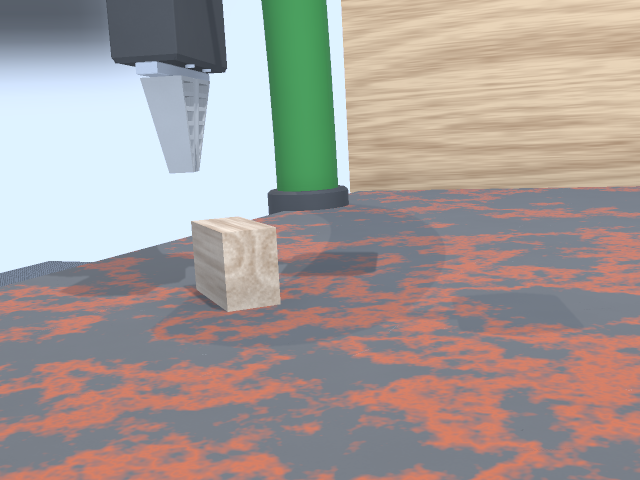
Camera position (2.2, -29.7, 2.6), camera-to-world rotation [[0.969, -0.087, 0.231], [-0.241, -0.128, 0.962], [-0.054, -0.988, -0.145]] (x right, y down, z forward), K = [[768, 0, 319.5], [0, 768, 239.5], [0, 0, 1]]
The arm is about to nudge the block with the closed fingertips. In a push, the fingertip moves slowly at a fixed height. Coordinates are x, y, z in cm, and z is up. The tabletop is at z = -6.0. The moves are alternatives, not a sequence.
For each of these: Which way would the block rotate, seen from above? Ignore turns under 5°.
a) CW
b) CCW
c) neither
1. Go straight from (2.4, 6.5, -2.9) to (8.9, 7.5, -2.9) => b
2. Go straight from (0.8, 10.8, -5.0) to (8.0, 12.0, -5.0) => a
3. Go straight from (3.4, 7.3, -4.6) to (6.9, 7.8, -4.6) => b
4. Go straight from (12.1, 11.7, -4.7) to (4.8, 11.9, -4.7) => b
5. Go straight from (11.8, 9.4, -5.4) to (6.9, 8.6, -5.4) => a
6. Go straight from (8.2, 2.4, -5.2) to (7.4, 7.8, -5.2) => c
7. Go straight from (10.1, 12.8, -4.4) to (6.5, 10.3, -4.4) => b
